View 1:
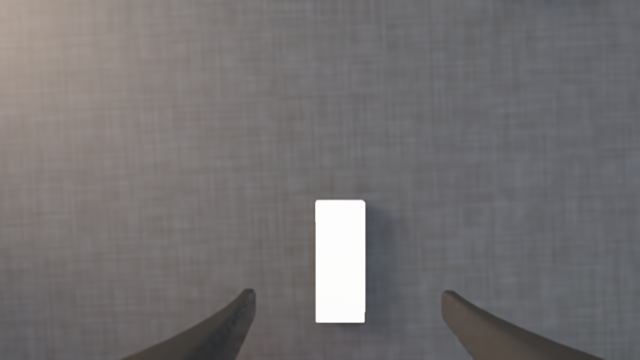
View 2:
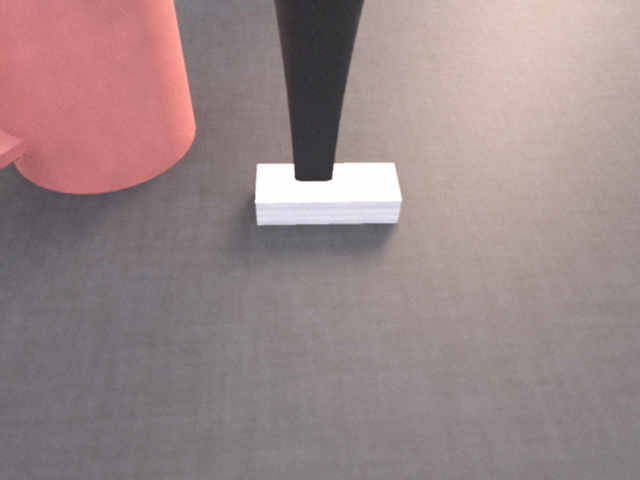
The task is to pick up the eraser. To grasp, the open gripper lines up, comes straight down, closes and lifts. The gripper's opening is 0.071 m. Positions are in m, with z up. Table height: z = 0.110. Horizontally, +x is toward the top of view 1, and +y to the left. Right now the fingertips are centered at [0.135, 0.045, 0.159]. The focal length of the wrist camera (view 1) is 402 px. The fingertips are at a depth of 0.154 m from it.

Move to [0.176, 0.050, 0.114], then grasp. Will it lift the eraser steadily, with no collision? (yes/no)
no

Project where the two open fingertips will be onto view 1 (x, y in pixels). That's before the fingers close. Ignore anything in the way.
[259, 188] and [404, 189]

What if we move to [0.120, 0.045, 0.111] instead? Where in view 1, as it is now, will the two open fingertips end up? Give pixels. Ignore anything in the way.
[271, 300] and [413, 301]
